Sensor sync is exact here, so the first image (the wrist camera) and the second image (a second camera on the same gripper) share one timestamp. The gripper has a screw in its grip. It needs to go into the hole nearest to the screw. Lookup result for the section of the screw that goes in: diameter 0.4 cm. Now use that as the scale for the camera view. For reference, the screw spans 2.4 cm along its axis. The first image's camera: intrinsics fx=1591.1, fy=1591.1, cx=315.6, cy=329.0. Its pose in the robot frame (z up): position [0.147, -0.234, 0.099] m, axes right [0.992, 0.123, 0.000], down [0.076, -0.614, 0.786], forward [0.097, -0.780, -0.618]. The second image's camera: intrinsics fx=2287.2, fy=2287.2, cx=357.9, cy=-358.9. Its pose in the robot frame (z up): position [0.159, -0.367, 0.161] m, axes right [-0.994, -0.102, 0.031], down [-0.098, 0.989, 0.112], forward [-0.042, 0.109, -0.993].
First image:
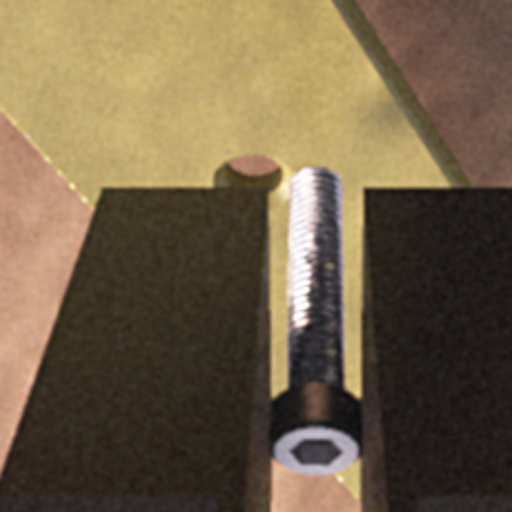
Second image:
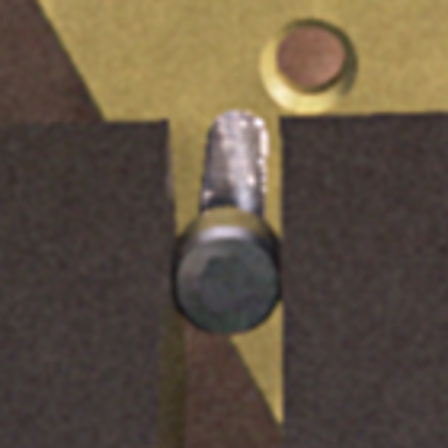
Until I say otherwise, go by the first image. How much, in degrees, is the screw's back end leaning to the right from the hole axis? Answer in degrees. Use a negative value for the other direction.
0
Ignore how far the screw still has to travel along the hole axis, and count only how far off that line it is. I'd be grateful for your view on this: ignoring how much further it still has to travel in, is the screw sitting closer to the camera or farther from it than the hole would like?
closer
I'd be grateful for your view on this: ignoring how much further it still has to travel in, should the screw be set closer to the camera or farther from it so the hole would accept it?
farther
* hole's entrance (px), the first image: (253,183)
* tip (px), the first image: (316,182)
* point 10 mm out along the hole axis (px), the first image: (250,283)
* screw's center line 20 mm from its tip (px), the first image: (316,403)
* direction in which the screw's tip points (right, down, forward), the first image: [0.00, -0.79, 0.62]
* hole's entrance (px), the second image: (309,65)
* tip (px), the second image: (236,139)
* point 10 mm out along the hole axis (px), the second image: (311,113)
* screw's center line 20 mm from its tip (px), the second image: (228,257)
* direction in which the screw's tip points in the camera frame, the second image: [-0.03, -0.11, 0.99]
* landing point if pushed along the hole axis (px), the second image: (237,122)
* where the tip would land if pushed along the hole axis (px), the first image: (316,149)
